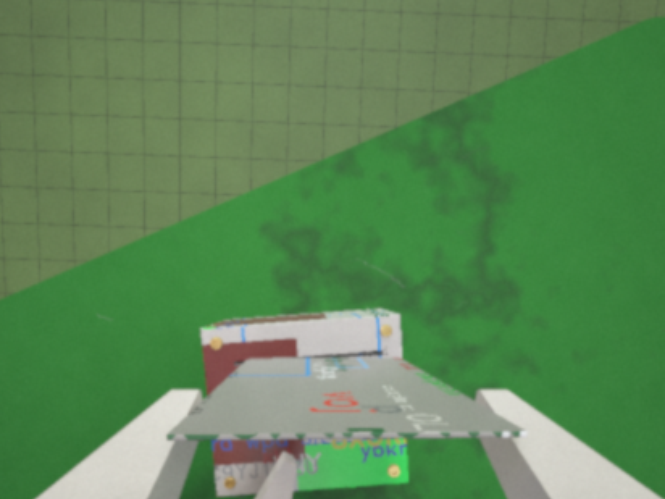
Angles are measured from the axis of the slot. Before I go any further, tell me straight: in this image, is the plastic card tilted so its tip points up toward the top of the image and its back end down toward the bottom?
No
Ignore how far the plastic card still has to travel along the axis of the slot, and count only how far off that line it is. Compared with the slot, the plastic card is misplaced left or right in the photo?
Right
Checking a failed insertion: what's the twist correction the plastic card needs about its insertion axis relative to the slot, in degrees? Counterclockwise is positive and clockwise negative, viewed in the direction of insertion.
4°
